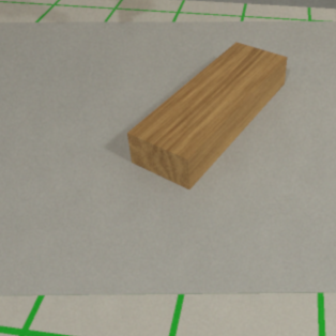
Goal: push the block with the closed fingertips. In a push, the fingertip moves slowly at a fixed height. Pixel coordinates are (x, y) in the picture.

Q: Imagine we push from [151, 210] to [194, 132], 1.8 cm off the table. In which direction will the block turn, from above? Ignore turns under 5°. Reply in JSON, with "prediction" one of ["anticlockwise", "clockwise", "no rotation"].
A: {"prediction": "no rotation"}
